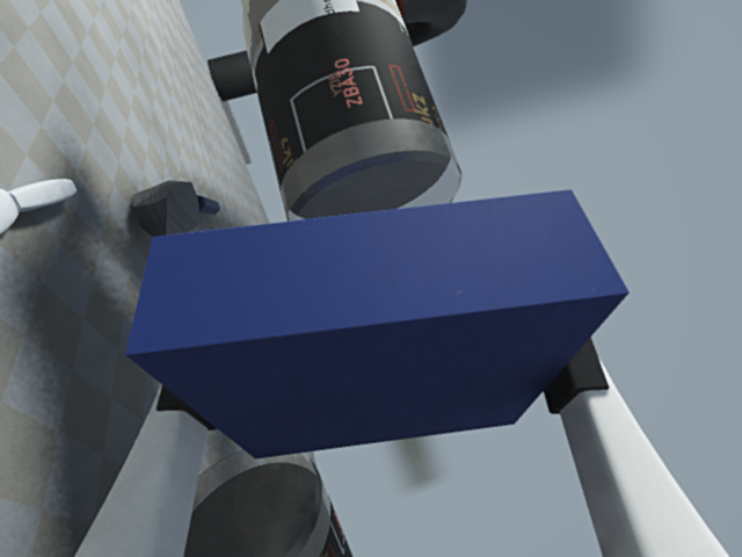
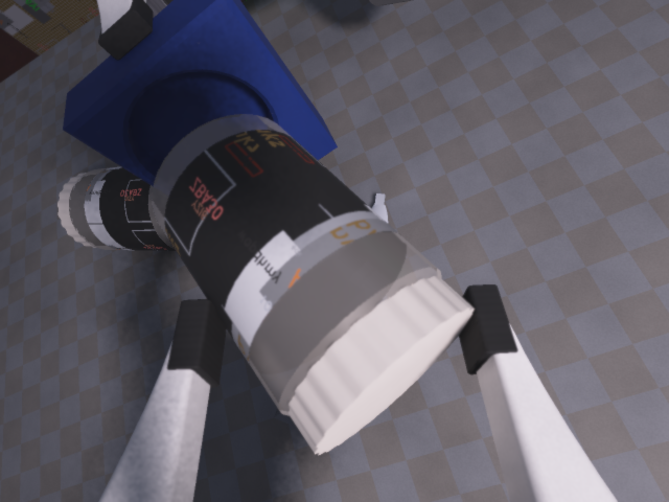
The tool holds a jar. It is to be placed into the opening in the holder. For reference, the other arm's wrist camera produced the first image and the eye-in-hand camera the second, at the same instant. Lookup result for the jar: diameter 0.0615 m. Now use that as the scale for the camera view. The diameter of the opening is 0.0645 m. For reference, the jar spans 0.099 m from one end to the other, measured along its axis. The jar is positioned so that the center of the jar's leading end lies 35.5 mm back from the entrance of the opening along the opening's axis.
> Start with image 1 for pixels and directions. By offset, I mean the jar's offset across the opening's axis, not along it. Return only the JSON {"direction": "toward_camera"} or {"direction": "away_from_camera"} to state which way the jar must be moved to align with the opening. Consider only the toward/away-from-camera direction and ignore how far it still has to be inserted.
{"direction": "away_from_camera"}
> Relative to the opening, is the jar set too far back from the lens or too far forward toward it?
Too far forward toward the lens, 6.6 mm.
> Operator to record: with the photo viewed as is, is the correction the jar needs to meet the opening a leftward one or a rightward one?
Leftward
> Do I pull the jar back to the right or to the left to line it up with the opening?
left
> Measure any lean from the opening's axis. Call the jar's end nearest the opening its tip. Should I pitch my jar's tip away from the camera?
No.
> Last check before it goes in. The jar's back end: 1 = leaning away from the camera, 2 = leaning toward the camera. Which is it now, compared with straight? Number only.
2
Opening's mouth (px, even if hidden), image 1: [387, 311]
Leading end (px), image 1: [377, 212]
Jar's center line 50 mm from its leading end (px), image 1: [342, 97]
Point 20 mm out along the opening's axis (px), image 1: [378, 260]
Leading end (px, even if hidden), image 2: [229, 184]
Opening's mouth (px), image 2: [207, 142]
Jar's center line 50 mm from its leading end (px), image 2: [299, 266]
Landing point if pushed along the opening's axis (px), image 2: [216, 131]
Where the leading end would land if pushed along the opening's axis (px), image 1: [393, 299]
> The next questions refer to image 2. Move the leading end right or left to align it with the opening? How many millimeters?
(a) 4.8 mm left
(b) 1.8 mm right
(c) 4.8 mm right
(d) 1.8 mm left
a
